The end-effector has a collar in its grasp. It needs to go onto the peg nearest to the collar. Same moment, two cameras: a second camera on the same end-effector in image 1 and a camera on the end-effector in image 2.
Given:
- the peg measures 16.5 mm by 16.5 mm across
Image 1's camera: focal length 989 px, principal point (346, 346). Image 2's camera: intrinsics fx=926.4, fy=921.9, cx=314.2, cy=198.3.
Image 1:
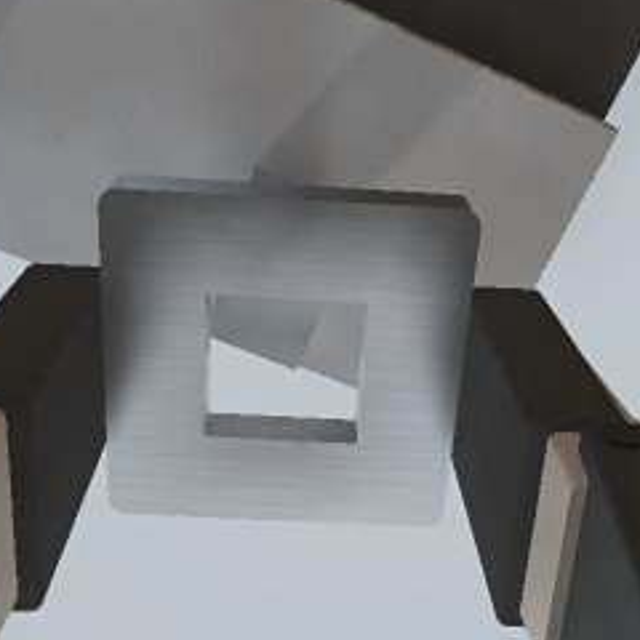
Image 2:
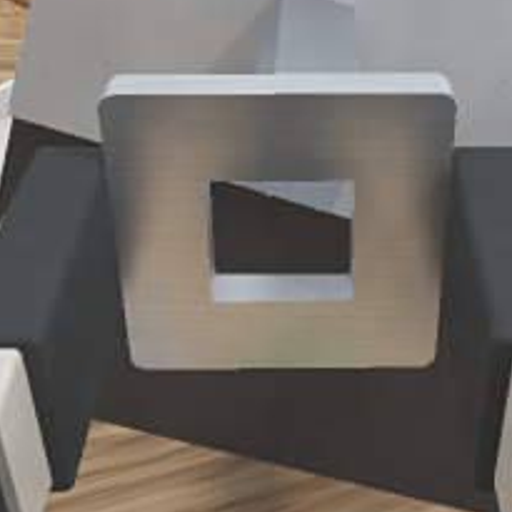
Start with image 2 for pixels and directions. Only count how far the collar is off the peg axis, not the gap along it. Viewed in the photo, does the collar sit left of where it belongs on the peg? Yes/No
Yes
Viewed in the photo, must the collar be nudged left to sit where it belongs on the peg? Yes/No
No
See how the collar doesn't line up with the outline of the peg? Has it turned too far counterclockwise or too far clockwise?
counterclockwise
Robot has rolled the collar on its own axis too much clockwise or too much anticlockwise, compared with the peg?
anticlockwise
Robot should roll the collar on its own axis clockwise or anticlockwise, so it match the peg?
clockwise
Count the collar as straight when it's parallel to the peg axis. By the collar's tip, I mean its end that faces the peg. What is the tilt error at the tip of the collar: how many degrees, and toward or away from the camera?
3° away from the camera
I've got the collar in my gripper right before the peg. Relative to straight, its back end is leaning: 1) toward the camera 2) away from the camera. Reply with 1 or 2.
1
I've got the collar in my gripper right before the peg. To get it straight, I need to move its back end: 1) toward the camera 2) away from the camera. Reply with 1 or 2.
2
